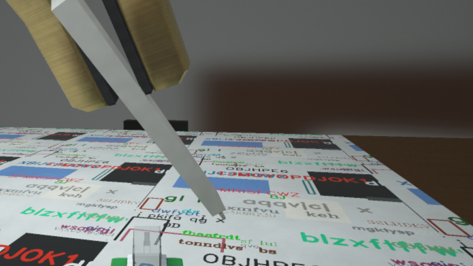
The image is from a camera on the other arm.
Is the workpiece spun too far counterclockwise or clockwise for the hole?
Counterclockwise
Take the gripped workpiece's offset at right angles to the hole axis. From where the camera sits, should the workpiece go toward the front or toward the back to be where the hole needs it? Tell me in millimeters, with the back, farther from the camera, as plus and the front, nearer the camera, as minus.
-9.9 mm
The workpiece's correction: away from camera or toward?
Toward the camera.
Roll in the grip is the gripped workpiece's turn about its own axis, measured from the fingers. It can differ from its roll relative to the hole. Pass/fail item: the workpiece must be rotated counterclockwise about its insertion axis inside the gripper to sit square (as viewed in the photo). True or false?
False
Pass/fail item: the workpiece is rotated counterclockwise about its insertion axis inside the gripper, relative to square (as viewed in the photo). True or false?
True
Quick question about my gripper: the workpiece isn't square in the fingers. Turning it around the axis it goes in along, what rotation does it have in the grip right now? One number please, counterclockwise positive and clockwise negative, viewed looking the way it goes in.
19.0°
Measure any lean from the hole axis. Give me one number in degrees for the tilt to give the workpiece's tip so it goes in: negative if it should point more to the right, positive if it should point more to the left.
+27.7°
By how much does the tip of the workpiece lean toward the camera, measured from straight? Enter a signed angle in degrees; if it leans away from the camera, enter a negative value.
-19.4°
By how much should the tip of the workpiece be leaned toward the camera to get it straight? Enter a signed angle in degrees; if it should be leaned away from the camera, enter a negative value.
19.4°
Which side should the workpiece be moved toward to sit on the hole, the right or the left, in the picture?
left
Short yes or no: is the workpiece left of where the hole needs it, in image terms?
No
